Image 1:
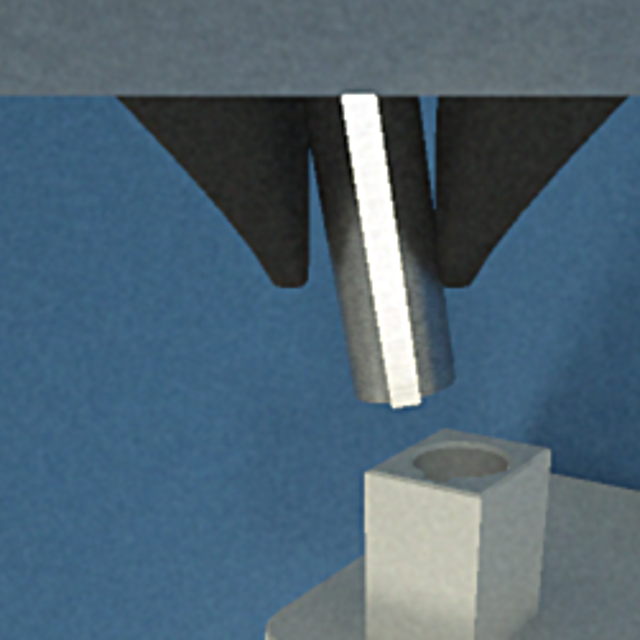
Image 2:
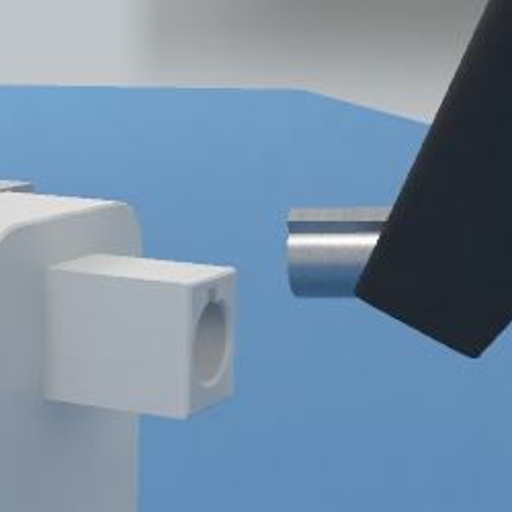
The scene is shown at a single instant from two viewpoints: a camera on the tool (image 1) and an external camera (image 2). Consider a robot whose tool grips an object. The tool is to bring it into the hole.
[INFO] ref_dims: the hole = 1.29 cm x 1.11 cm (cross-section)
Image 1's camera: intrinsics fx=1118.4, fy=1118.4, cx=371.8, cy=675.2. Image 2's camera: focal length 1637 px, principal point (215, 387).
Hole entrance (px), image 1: (460, 458)
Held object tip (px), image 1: (404, 385)
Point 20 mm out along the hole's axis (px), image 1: (468, 281)
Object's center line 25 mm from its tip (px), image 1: (364, 120)
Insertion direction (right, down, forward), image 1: [0.00, 0.86, 0.51]
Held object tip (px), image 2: (297, 257)
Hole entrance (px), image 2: (213, 342)
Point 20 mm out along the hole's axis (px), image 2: (351, 360)
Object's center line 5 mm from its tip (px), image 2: (334, 257)
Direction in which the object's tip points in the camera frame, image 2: [-0.96, -0.02, 0.29]
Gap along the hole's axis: 11.7 mm
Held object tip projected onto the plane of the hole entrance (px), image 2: (216, 248)
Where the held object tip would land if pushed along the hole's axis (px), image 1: (403, 492)
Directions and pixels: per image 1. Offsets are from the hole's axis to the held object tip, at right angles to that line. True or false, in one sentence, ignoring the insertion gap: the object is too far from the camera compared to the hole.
False, it is not too far from the camera.
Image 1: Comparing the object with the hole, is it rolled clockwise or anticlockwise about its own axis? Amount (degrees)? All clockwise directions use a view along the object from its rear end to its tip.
Anticlockwise, 32°
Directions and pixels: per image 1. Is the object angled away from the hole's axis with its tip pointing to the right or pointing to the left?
Right
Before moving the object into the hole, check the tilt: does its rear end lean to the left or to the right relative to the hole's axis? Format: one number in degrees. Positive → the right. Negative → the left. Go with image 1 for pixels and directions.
-10
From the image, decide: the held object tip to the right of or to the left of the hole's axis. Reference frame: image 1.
Left
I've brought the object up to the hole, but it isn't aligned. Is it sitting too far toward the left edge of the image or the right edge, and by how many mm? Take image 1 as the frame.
The left edge, 6.4 mm
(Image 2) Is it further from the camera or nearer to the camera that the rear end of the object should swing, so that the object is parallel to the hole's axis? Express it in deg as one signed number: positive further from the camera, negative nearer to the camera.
-8
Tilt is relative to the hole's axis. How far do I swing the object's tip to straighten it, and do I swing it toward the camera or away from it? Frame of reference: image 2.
8°, away from the camera
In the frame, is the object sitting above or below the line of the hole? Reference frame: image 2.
Above
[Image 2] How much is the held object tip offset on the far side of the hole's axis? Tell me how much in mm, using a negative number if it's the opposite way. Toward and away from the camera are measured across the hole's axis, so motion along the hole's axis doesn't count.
-2.3
